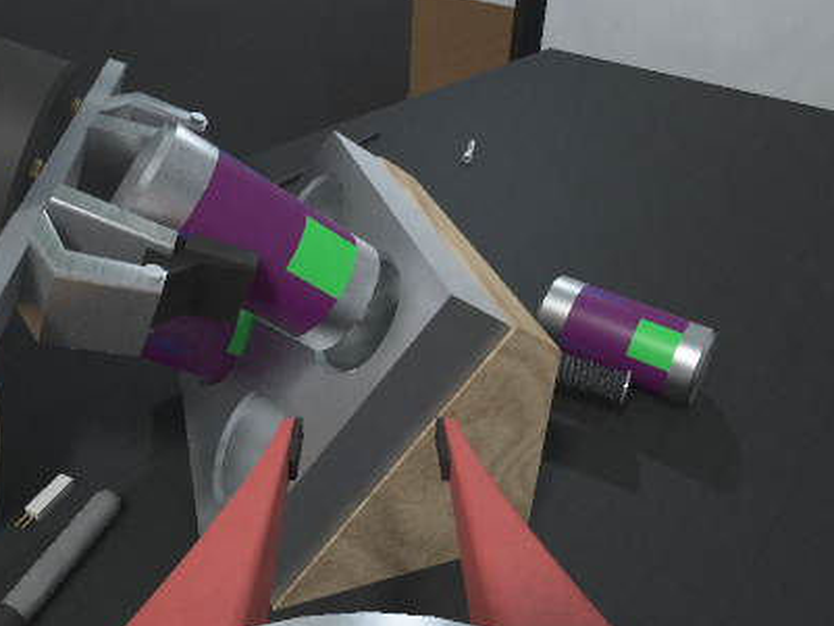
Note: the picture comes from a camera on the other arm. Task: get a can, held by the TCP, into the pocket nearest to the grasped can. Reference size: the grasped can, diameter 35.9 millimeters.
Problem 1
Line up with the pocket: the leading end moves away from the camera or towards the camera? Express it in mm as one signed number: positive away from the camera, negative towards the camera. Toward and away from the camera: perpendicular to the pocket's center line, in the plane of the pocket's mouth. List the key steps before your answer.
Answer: Leading end at (346, 299), pocket at (354, 311)
Gap along the axis ≈ 5.1 mm
Pushed straight in, it lands at (358, 305)
Its miss has a component of 1.2 px towards the camera
Scale that way ≈ 1.75 px/mm
Offset = 1.2 / 1.75 = 0.7 mm
Final answer: +0.7
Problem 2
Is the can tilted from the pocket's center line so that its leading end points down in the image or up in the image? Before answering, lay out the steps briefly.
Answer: Leading end at (346, 299)
50 mm back along its center line: (206, 217)
If it were straight, that would be at (204, 231)
The difference has a component of 13.8 px up in the image
At about 3.66 px/mm, that's 13.8 / 3.66 = 3.8 mm
Its tail end leans asin(3.8 / 50) = 4° that way, so its leading end points down in the image
Final answer: Down
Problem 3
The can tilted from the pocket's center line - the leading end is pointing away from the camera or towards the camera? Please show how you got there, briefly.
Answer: Leading end at (346, 299)
50 mm back along its center line: (206, 217)
If it were straight, that would be at (204, 231)
The difference has a component of 6.1 px away from the camera
At about 1.22 px/mm, that's 6.1 / 1.22 = 5.0 mm
Its tail end leans asin(5.0 / 50) = 6° that way, so its leading end points towards the camera
Final answer: Towards
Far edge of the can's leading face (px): (326, 290)
